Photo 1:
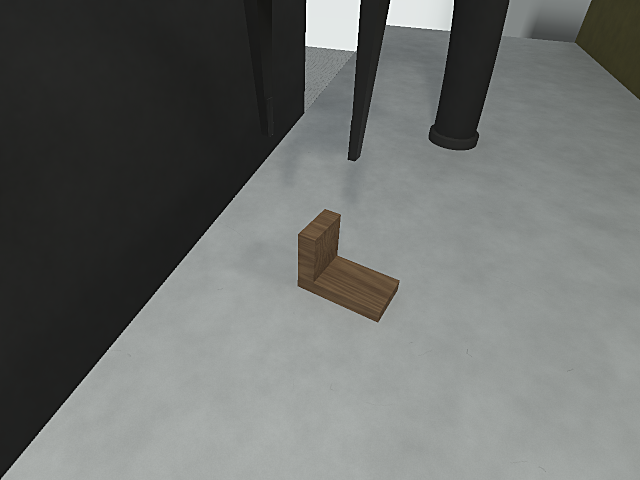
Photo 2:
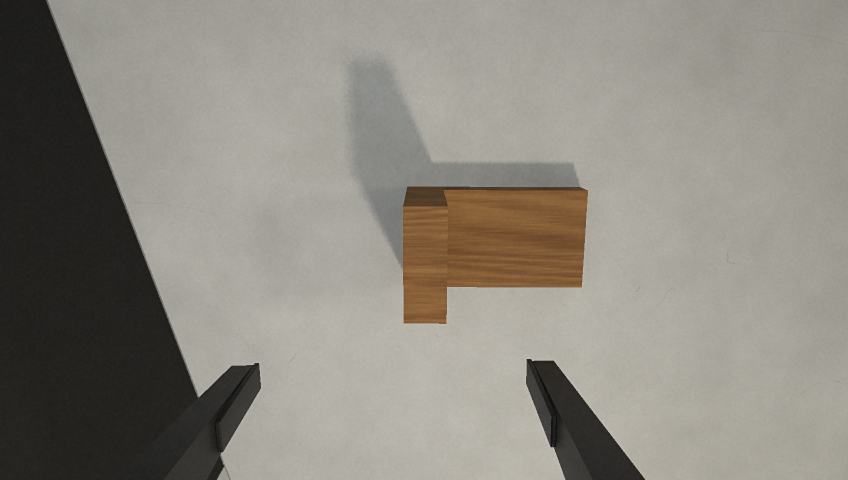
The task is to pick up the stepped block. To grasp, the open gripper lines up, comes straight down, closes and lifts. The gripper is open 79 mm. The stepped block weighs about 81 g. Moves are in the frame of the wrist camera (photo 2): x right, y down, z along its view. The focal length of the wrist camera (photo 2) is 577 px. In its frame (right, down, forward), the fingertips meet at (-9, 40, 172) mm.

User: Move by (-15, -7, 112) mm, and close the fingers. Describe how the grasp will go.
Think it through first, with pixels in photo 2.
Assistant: Open fingertips: (294, 306) and (455, 304)
Their height above the table: 46 mm
Way in: clear.
The fingers overlap it by 25 mm from their tips.
They meet a corner or a slope.
That's too steep for friction to hold.
Answer: It slips out as the fingers close.

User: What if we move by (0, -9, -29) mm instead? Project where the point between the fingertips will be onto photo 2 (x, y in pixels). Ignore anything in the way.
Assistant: (387, 365)

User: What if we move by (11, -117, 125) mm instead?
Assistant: (427, 89)
